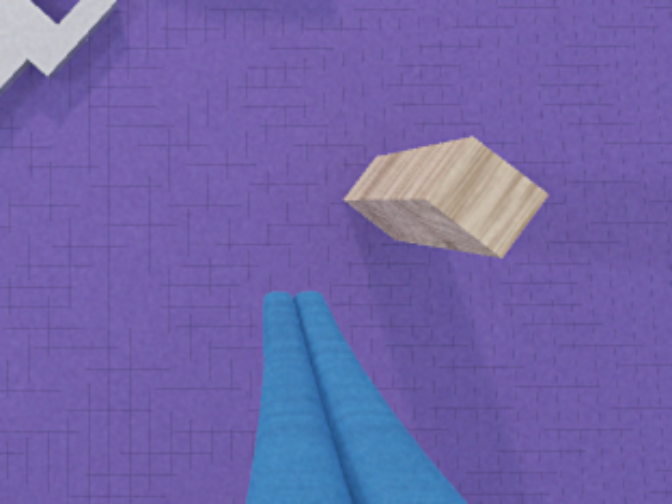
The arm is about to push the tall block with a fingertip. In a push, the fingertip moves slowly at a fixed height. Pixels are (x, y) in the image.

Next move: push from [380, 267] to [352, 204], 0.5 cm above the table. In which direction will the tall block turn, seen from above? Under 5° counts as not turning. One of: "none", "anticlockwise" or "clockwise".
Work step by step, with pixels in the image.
In the image, it goes mostly up.
The center of mass is at [427, 197]. Projected to the push's height, it's at [388, 198].
The push's line passes left of the center of mass.
Pushing up, left of the center of mass, turns it clockwise.
Answer: clockwise
